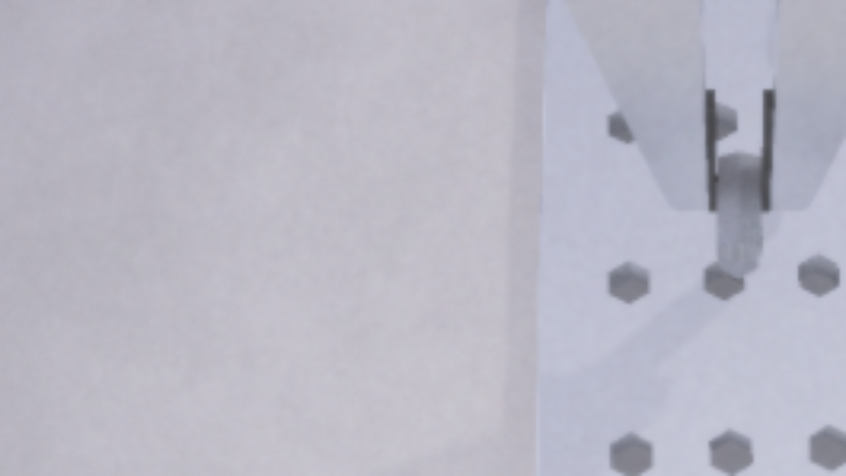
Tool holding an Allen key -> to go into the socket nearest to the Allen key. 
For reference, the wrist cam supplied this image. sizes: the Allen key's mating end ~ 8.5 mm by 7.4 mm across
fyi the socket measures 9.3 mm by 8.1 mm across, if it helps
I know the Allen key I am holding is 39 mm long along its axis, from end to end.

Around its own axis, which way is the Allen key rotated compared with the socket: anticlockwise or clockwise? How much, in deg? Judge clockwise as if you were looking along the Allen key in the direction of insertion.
clockwise, 2 degrees
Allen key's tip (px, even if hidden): (738, 259)
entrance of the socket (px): (724, 278)
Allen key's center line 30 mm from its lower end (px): (739, 196)
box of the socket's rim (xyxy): [703, 258, 744, 299]
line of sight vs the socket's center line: 20 degrees
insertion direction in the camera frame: [-0.01, 0.42, 0.91]
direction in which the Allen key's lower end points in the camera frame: [-0.01, 0.42, 0.91]
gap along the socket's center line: 7.1 mm
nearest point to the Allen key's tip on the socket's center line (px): (723, 266)
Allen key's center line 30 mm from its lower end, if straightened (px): (739, 196)
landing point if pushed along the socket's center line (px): (738, 272)
